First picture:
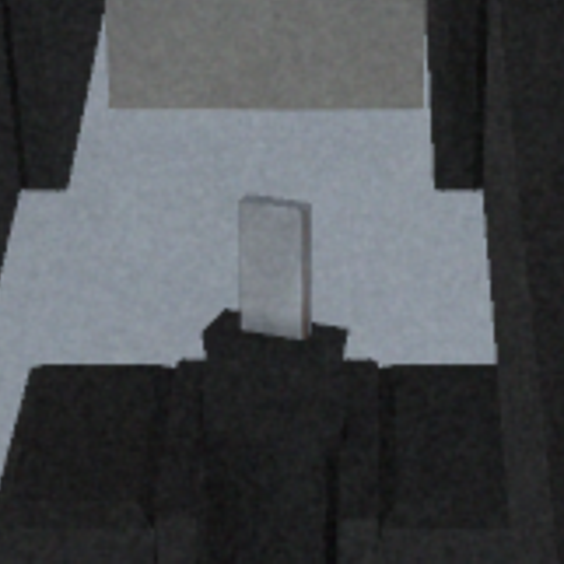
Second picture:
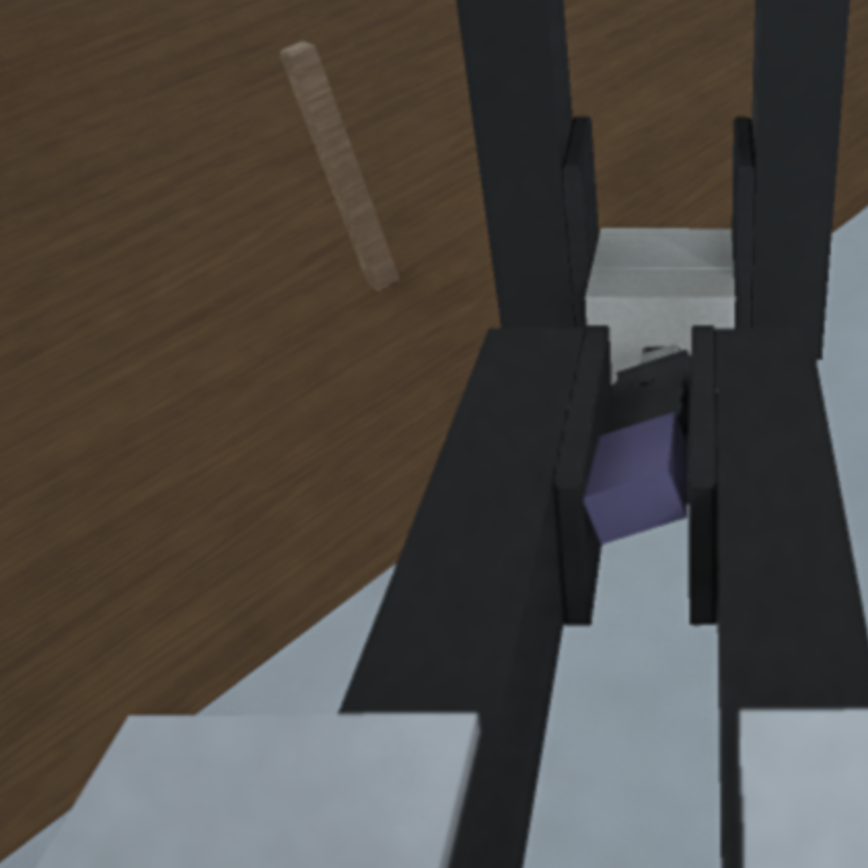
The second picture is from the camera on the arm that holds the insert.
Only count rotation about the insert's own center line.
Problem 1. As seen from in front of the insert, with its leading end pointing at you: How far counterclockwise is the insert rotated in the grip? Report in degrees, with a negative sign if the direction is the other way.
-19
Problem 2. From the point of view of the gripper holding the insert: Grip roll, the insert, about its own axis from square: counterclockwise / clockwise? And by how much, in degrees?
counterclockwise, 19°
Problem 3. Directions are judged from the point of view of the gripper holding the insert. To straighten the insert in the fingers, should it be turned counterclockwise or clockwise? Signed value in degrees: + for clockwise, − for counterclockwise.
+19
